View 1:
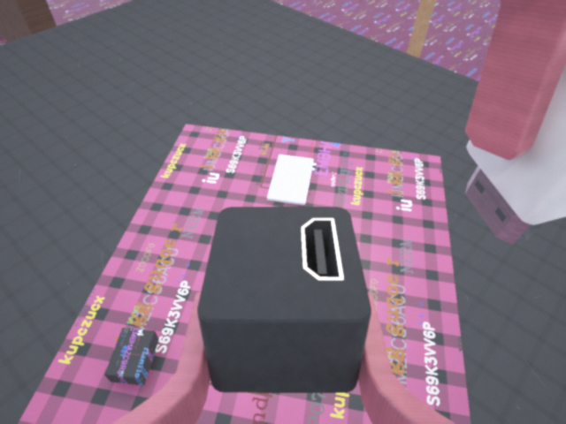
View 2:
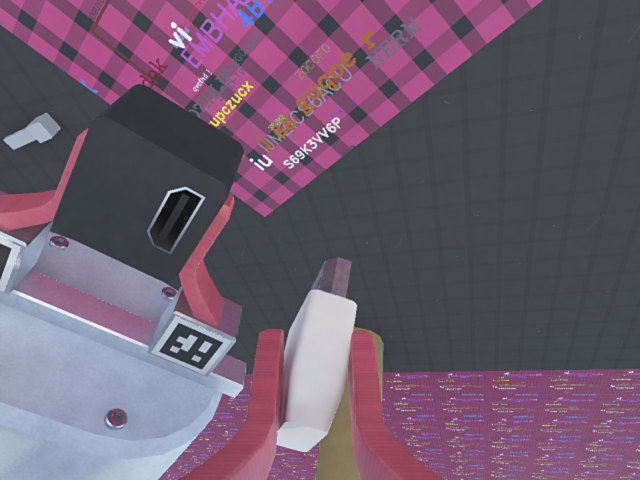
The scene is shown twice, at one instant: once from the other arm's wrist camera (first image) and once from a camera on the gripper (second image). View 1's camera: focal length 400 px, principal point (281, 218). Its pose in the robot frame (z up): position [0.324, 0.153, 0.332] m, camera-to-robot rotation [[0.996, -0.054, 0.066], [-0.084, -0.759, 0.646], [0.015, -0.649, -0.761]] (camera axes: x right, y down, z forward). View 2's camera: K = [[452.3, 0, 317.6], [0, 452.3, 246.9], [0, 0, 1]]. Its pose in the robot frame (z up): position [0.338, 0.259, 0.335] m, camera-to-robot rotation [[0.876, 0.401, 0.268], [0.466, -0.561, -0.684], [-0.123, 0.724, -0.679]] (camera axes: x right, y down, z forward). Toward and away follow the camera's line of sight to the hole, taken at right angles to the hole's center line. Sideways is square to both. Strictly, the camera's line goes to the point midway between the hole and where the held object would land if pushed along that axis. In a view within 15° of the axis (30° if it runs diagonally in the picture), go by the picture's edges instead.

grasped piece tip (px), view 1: (490, 212)
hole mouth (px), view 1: (320, 246)
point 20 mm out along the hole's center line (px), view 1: (328, 136)
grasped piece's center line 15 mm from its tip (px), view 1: (534, 152)
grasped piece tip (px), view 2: (329, 276)
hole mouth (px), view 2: (172, 219)
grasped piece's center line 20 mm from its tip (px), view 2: (310, 372)
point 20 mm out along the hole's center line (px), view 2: (134, 291)
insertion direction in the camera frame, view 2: [0.02, -0.58, 0.81]
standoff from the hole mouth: 2.1 mm
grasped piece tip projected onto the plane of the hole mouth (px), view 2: (329, 269)
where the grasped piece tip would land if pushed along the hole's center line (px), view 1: (486, 222)
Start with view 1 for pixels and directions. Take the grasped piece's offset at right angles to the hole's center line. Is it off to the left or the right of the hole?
right
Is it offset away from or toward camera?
Away
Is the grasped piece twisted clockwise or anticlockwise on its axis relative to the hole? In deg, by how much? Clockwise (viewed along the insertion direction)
16.7° anticlockwise
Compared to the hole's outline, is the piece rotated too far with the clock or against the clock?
against
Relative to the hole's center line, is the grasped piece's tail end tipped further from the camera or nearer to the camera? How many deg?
16.1° nearer
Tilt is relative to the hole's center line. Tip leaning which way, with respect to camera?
Away from the camera.
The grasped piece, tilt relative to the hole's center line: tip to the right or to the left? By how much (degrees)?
6.9° left
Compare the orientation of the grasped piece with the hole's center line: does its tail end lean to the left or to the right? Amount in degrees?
6.9° right
